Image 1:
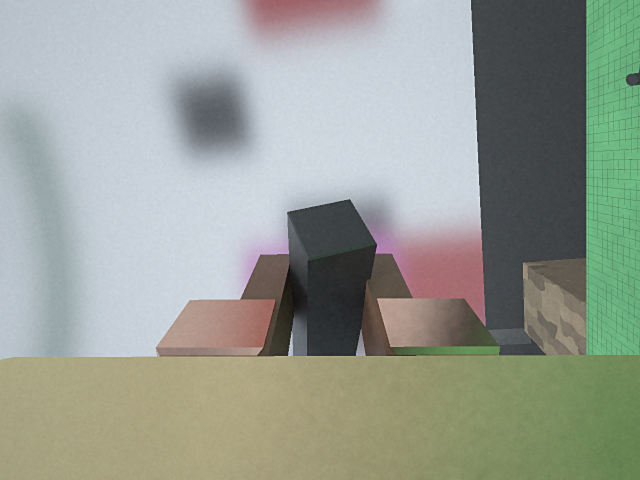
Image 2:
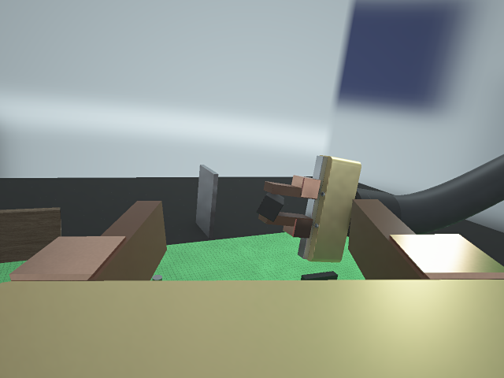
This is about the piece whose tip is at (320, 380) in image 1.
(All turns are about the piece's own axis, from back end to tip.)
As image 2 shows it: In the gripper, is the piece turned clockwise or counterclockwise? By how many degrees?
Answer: Clockwise, 19.1°
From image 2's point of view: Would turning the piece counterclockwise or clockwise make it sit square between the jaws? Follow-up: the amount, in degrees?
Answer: Counterclockwise, 19.1°
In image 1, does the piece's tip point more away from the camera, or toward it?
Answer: Away
